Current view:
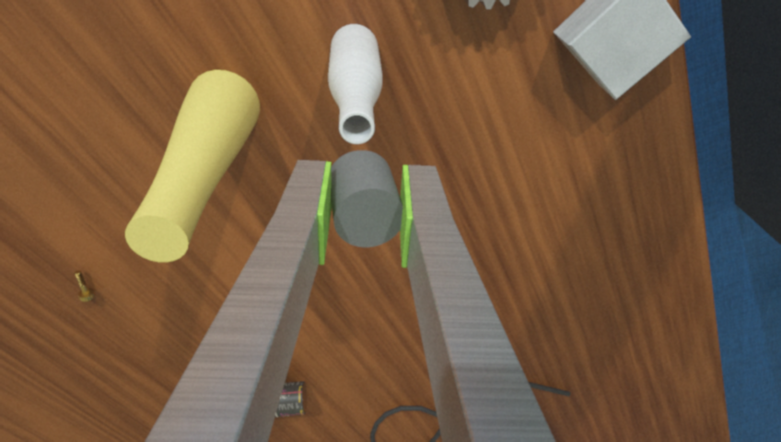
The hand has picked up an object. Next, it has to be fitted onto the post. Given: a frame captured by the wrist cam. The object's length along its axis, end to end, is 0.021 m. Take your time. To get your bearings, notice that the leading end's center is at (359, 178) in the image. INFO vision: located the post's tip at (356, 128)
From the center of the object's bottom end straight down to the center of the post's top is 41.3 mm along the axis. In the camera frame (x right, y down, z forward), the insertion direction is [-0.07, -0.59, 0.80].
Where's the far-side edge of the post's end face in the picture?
(357, 144)

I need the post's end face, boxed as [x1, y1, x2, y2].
[339, 112, 374, 144]

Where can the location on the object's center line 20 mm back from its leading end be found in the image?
(369, 217)

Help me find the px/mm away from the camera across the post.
2.5

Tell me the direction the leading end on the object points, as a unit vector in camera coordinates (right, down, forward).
[-0.17, -0.58, 0.80]

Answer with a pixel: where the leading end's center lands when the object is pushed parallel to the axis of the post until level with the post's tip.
(357, 118)

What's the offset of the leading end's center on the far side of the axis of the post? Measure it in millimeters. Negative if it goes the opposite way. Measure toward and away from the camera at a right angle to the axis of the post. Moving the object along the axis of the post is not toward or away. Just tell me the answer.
-4.0

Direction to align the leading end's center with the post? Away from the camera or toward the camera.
away

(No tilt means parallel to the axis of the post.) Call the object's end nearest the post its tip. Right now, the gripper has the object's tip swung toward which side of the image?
Left
